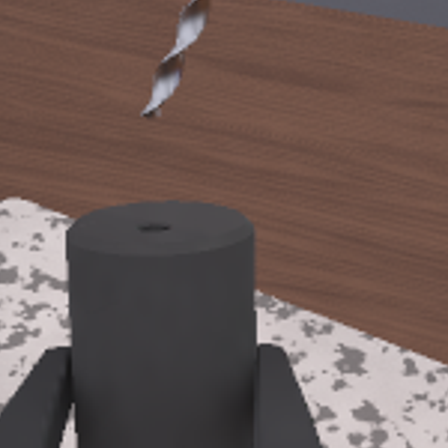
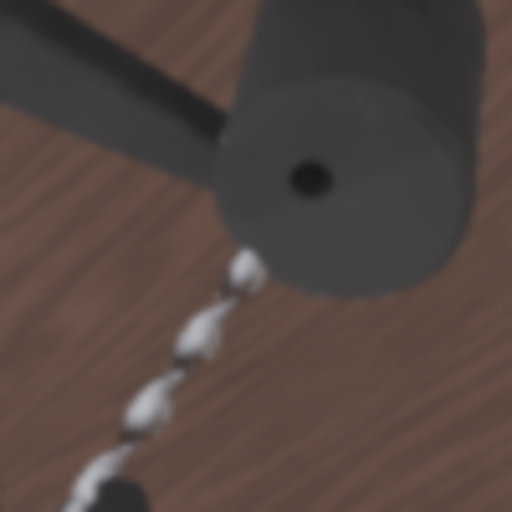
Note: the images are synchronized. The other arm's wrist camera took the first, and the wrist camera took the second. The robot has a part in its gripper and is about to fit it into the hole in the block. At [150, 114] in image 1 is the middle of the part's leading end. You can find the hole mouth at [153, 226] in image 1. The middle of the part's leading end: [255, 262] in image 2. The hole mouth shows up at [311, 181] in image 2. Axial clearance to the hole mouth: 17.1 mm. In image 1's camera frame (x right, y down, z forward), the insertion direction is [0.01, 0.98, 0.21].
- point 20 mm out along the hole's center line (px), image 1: [148, 89]
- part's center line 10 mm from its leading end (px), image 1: [178, 53]
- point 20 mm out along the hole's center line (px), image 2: [289, 291]
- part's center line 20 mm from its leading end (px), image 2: [147, 416]
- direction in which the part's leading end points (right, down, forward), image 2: [0.48, -0.69, 0.53]
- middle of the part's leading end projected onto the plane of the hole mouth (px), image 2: [276, 170]
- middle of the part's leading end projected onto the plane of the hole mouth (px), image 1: [154, 233]

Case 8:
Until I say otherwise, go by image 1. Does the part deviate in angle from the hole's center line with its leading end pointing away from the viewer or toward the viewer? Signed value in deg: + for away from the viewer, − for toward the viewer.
18

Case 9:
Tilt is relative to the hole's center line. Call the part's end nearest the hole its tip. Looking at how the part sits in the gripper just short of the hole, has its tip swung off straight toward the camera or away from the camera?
Its tip has swung 18° away from the camera.

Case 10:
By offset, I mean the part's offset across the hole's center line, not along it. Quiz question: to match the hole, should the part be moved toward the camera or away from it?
Away from it

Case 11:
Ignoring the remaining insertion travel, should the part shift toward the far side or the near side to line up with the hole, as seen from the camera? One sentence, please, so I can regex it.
It should shift toward the far side.

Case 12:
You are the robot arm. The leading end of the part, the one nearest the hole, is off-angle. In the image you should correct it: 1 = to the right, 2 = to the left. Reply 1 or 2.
1

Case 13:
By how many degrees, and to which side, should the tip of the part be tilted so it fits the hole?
23° to the right

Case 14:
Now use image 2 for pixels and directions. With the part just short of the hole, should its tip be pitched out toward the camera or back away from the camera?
Back away from the camera

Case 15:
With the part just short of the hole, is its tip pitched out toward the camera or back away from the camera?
Out toward the camera

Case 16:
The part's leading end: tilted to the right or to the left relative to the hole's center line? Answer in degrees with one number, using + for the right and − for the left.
19

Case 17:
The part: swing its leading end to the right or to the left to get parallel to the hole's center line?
left
